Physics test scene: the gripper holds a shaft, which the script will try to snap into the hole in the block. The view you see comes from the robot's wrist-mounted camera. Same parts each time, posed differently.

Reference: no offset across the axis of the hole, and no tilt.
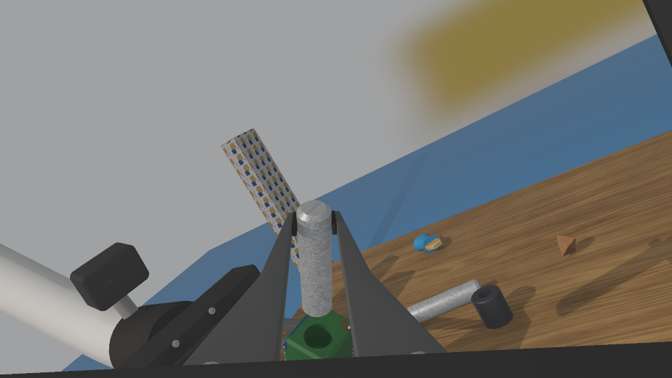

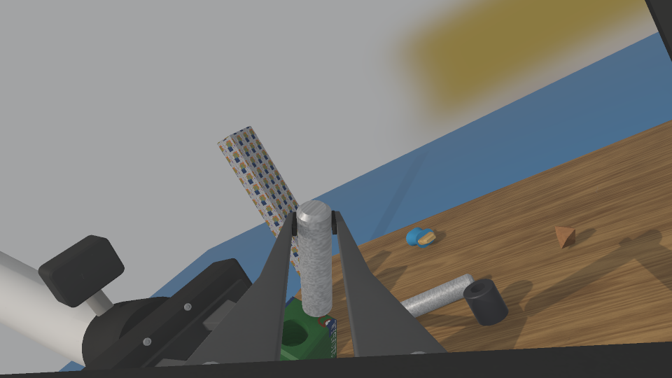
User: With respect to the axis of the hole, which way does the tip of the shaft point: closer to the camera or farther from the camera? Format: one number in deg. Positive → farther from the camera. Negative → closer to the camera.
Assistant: 0
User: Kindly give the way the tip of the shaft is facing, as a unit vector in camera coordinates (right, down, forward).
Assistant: [0.00, 0.81, 0.58]

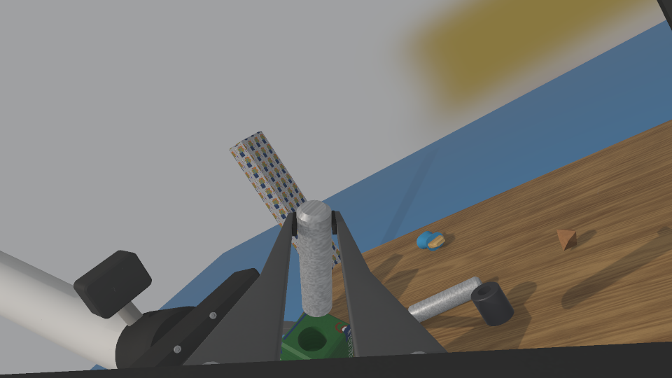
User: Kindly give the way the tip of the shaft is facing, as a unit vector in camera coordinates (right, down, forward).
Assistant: [0.00, 0.81, 0.58]

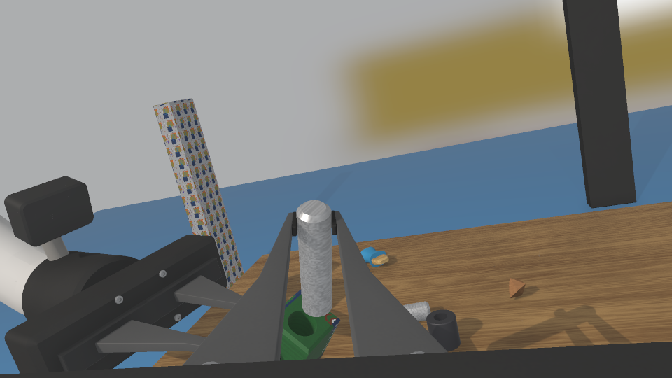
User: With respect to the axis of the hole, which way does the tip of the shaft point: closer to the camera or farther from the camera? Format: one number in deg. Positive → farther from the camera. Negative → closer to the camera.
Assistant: 6
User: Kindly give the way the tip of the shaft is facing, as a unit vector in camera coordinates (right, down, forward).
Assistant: [0.00, 0.81, 0.58]

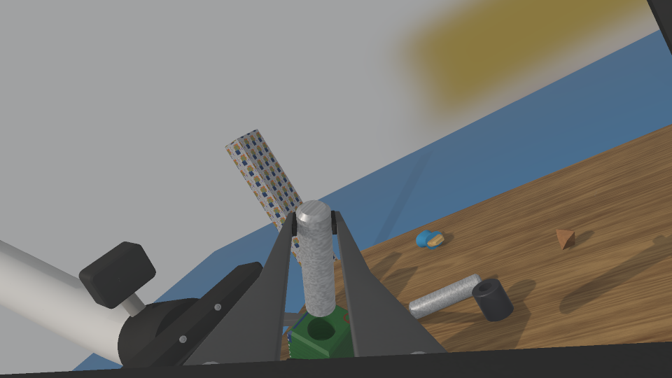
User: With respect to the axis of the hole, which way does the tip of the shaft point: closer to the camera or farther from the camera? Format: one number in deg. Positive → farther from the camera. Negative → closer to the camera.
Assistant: 0
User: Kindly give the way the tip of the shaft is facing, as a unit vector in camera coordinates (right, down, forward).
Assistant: [0.03, 0.81, 0.58]

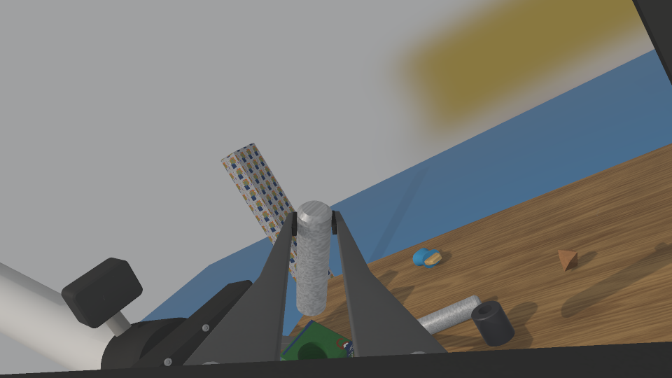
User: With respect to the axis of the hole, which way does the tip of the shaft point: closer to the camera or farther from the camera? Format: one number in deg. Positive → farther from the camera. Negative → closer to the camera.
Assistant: 3
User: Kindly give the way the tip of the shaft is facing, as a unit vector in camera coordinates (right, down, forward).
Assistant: [-0.06, 0.80, 0.59]

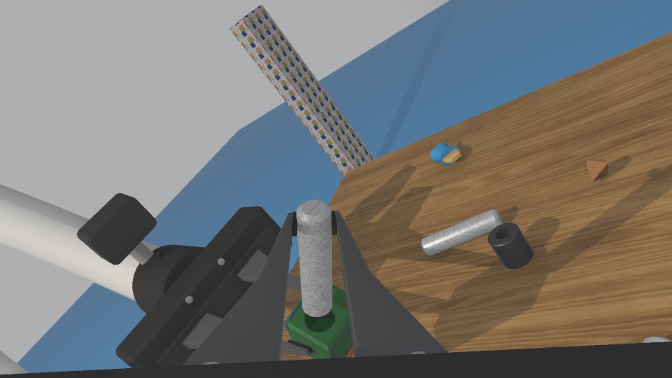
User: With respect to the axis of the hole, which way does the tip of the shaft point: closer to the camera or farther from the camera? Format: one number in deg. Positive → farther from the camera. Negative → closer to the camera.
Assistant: -14
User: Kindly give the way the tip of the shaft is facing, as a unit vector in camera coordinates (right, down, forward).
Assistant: [0.00, 0.81, 0.58]

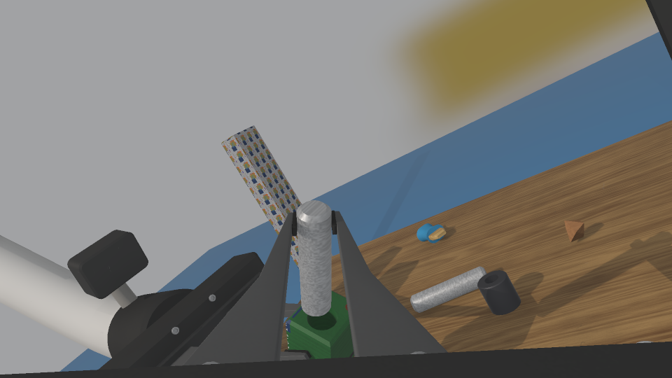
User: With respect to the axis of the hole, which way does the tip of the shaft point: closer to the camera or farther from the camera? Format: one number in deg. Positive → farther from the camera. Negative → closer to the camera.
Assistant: 1
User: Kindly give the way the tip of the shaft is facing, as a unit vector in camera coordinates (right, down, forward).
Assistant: [-0.01, 0.81, 0.59]
